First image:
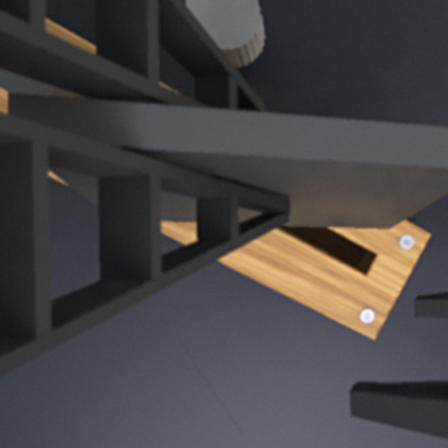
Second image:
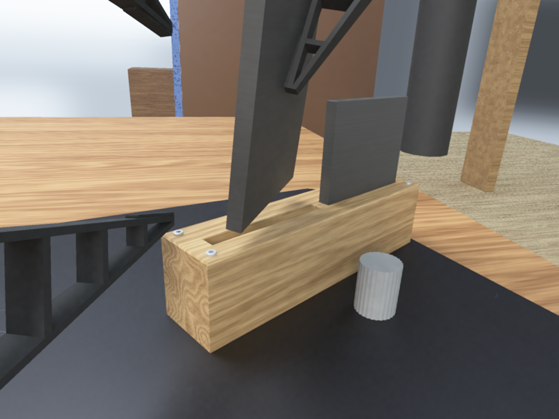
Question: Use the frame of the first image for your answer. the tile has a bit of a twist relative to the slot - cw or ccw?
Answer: ccw
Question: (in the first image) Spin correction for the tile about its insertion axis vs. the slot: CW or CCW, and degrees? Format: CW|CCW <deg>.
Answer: CW 27
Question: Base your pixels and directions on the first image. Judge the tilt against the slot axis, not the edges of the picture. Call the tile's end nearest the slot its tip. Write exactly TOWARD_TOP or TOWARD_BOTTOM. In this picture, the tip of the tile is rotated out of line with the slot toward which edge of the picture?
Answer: TOWARD_BOTTOM
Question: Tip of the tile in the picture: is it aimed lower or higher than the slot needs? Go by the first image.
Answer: lower
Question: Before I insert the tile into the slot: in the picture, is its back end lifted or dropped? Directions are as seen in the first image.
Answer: Lifted
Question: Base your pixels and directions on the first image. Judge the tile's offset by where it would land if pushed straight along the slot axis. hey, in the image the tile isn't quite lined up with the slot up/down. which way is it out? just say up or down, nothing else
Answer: down
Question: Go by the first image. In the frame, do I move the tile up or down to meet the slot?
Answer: up
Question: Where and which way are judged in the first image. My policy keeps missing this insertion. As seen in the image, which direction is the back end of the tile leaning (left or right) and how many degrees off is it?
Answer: Right, 4 degrees
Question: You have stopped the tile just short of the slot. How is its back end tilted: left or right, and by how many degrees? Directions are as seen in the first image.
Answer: Right, 4°
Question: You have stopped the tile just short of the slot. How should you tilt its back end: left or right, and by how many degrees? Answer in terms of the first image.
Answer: Left, 4°
